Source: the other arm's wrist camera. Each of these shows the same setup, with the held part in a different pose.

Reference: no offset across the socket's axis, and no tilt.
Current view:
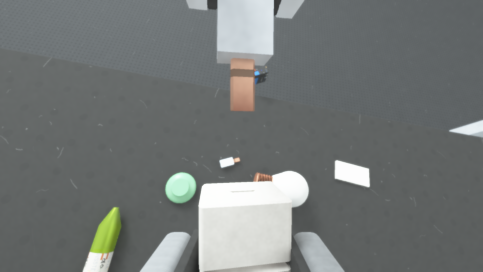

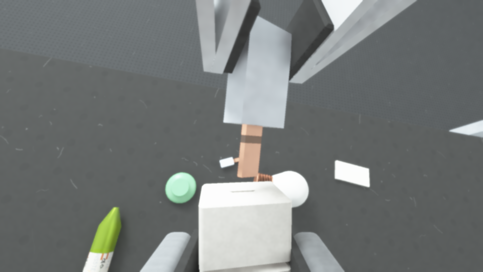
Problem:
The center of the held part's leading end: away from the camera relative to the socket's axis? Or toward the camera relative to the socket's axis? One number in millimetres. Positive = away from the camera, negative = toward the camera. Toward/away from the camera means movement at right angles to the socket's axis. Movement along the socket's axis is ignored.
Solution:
-1
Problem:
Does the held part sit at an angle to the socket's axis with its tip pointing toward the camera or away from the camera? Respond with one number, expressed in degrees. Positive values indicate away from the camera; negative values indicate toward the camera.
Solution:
-1
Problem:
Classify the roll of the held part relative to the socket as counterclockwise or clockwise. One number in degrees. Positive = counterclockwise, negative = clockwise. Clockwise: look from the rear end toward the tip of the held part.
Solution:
+25
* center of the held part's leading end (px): (248, 176)
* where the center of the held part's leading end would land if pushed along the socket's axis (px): (248, 192)
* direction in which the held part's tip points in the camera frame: [-0.10, 1.00, 0.02]
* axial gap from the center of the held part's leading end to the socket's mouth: 4 mm
